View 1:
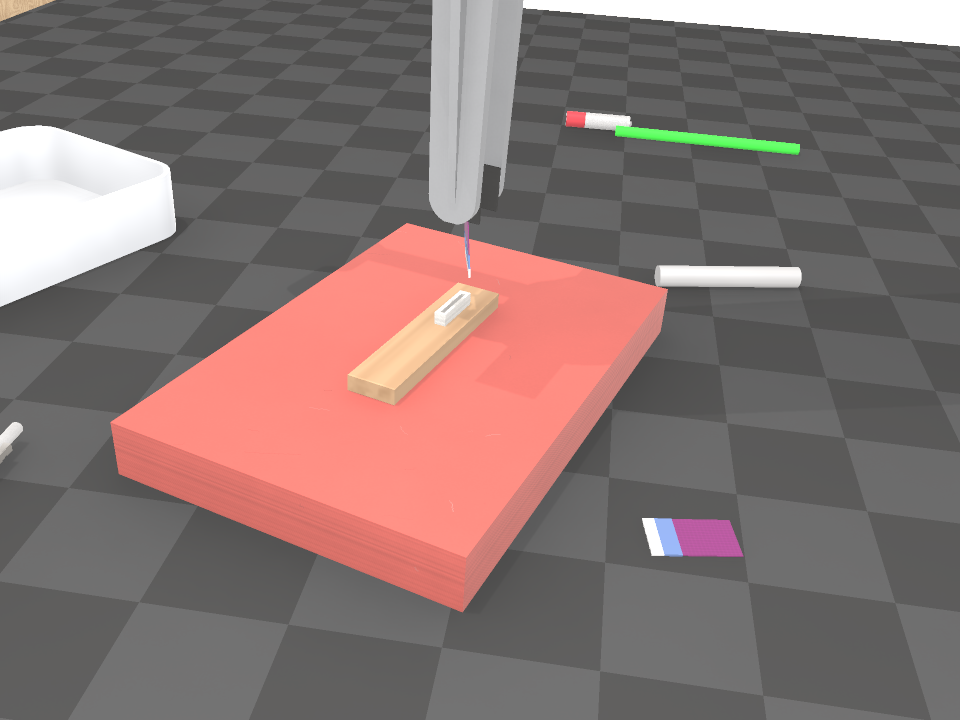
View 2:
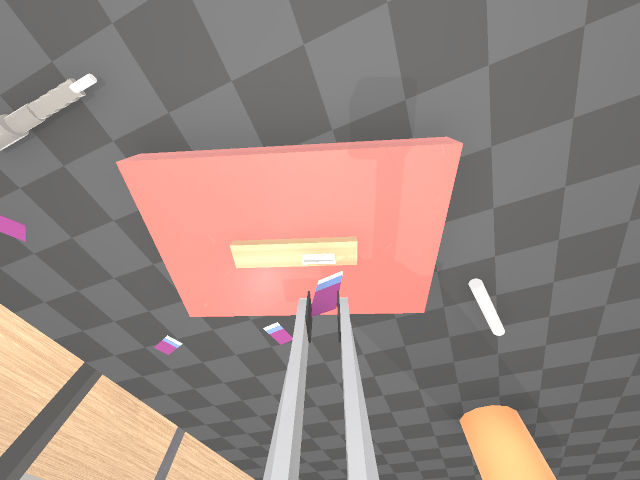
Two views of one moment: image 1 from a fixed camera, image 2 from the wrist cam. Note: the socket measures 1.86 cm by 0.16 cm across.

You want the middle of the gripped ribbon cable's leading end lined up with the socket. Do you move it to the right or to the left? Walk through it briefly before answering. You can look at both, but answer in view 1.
Leading end at [467, 264], socket at [453, 302]
Gap along the axis ≈ 13.5 mm
Pushed straight in, it lands at [465, 295]
Its miss has a component of 12.5 px to the right
Scale that way ≈ 2.55 px/mm
Offset = 12.5 / 2.55 = 4.9 mm
=> left
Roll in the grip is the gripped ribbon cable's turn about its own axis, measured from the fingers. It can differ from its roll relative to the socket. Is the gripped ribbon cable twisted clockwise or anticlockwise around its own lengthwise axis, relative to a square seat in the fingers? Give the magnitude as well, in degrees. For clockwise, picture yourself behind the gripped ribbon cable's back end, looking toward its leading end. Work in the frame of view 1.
anticlockwise, 31°
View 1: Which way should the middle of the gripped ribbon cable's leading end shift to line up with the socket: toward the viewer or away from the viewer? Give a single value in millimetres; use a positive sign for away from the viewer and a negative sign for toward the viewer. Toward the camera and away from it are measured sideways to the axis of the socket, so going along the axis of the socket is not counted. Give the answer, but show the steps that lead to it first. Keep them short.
View 1: leading end at [467, 264], socket at [453, 302]
View 2: leading end at [330, 276], socket at [318, 261]
Let g be the gap along the axis, d the offset away from view 1's camera, and s the offset to the right in view 1
s ≈ 4.9 mm
In view 1 it looks 14.8 mm out along the axis: 0.89 g + 0.46 d = 14.8
In view 2 it looks 7.7 mm across the axis (right is positive): 0.85 d + 0.52 s = 7.7
Solving: g = 13.5 mm, d = 6.1 mm
=> -6.1
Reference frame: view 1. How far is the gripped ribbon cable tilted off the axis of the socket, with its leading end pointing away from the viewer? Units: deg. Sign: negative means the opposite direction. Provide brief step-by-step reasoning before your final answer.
Leading end at [467, 264]
10 mm back along its center line: [467, 242]
If it were straight, that would be at [469, 241]
The difference has a component of 1.6 px toward the viewer
At about 1.08 px/mm, that's 1.6 / 1.08 = 1.5 mm
Its back end leans asin(1.5 / 10) = 9° that way, so its leading end points away from the viewer
=> 9
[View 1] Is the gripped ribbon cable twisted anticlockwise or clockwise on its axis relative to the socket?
anticlockwise
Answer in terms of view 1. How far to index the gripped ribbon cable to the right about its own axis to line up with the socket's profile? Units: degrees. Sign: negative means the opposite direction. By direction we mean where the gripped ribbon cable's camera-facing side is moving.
-31
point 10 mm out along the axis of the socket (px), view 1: [454, 279]
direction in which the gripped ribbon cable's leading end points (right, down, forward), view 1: [0.02, 0.77, 0.63]
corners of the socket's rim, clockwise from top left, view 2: [304, 260], [332, 259], [332, 261], [304, 262]
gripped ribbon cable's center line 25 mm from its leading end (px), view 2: [323, 306]
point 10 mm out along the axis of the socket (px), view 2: [318, 270]
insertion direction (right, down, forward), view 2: [0.03, -0.52, 0.85]
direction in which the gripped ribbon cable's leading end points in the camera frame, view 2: [0.19, -0.52, 0.83]
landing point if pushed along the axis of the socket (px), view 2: [330, 262]
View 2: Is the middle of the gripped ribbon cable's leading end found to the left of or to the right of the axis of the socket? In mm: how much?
right, 7.7 mm
